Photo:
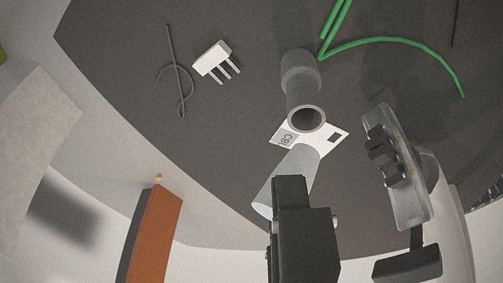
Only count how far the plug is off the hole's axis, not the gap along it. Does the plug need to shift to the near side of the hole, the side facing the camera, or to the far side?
far

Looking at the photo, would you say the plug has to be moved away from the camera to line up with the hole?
Yes

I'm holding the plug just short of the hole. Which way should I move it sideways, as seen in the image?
Right.

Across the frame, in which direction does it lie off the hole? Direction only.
left

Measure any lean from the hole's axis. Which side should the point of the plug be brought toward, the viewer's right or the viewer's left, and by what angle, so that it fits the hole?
The viewer's left, 26°

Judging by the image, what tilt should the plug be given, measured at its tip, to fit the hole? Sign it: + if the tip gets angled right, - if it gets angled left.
-26°
